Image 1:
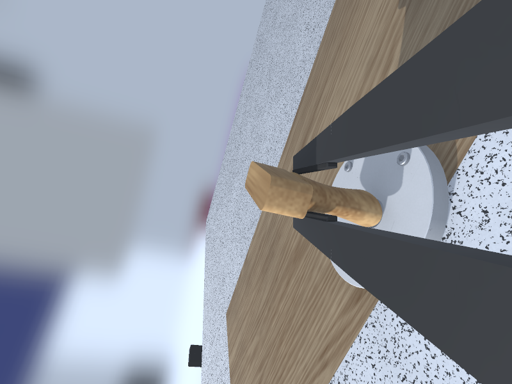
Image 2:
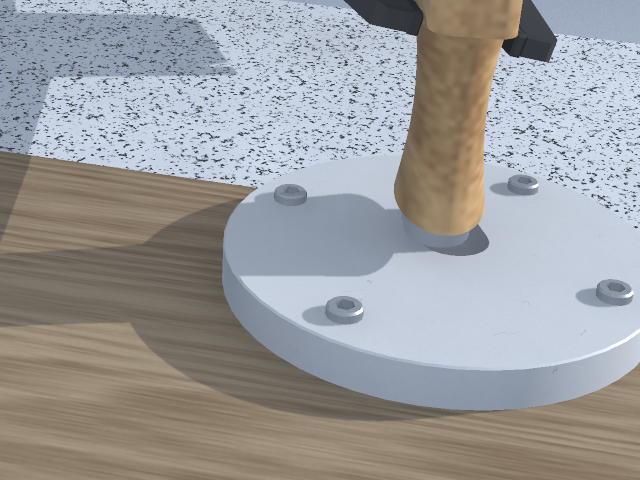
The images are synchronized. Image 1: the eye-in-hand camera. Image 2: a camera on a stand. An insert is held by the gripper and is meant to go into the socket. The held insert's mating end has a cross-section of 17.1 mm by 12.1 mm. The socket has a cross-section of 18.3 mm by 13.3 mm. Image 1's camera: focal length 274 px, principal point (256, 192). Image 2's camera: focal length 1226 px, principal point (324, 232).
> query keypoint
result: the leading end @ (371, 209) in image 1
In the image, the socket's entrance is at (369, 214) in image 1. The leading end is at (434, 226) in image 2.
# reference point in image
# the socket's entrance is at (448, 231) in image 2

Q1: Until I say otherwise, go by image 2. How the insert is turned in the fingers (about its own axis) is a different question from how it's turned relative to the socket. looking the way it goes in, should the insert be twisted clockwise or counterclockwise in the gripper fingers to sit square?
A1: counterclockwise
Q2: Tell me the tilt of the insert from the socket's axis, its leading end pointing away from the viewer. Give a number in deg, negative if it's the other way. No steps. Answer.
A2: 0.0
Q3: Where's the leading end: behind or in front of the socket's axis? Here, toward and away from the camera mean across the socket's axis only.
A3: behind
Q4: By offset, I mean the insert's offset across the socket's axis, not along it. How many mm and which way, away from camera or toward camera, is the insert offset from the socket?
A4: 1 mm away from the camera.
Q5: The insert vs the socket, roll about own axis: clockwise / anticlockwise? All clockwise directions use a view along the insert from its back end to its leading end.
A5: clockwise
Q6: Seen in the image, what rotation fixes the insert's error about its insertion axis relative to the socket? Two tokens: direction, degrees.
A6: anticlockwise 14.5
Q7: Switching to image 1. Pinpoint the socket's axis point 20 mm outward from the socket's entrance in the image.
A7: (334, 205)
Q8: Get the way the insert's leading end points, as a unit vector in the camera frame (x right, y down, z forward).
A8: [0.94, 0.22, 0.25]
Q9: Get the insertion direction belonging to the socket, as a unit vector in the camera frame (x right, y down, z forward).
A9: [0.94, 0.22, 0.25]
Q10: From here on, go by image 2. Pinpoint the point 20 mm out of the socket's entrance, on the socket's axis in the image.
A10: (461, 131)
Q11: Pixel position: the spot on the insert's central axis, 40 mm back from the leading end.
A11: (460, 17)
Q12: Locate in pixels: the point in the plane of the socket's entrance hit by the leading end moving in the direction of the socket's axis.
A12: (434, 228)
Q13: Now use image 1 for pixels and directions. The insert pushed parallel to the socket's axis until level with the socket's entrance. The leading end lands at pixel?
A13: (372, 210)
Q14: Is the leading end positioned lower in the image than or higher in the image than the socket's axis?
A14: higher
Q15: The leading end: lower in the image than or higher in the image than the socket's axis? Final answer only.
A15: higher
